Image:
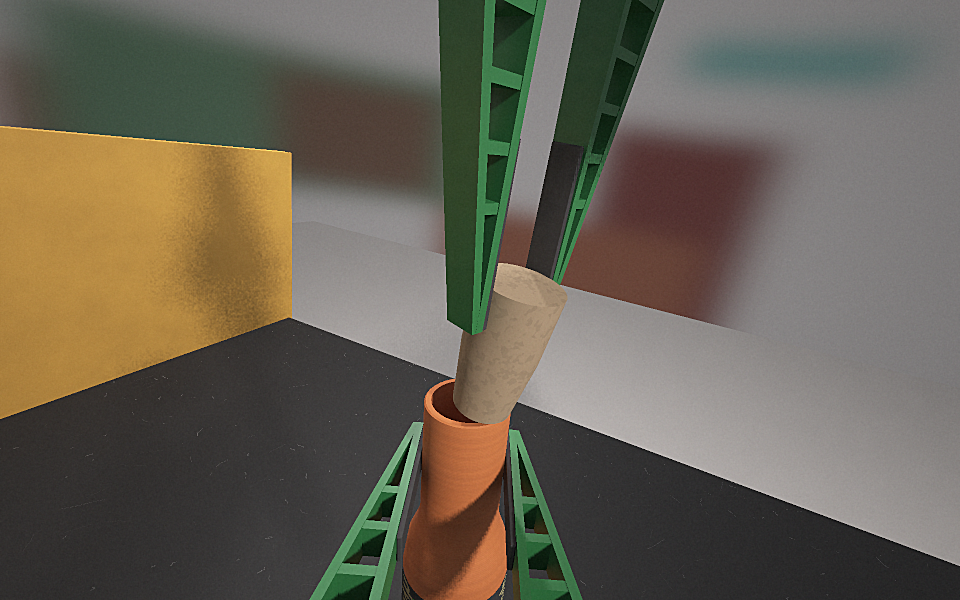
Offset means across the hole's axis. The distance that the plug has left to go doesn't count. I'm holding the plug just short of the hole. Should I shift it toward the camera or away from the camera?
I should shift it away from the camera.
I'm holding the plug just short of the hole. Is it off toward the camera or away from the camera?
It's off toward the camera.
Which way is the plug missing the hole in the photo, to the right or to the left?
It's missing it to the right.
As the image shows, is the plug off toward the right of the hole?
Yes
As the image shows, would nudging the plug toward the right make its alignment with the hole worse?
Yes
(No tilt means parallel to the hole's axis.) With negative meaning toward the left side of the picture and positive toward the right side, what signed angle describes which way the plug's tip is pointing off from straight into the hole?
-11°
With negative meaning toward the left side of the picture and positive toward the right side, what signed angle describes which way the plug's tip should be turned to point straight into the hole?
+11°
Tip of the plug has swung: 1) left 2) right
1
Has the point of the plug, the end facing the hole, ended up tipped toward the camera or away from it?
Away from it
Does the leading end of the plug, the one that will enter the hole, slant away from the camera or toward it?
away
